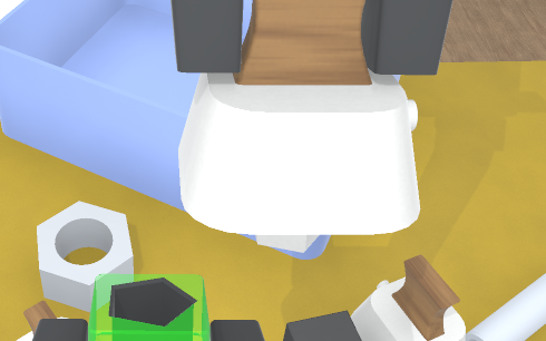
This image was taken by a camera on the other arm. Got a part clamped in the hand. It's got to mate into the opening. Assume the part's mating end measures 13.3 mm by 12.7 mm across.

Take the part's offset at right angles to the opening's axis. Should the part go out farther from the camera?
No
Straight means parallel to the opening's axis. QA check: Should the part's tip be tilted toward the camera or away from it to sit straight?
The tip should be tilted 9.1° toward the camera.
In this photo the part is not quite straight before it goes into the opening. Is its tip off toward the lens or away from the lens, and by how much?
Away from the lens, 9.1°
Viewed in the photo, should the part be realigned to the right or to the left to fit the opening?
Left
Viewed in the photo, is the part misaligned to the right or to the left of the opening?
Right
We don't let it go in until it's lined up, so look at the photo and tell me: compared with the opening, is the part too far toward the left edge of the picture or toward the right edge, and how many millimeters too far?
Toward the right edge, 23.8 mm
